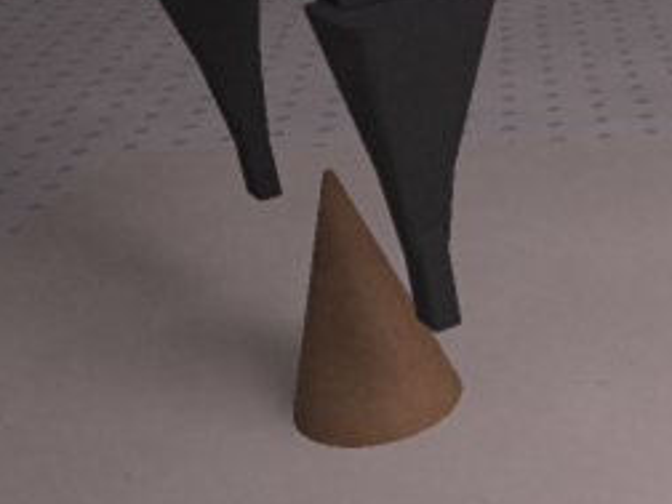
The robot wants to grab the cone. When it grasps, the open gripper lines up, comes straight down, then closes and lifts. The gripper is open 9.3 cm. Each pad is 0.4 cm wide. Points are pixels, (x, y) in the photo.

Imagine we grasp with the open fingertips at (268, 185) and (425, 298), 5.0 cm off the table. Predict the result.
It's held firmly, and lifts cleanly.
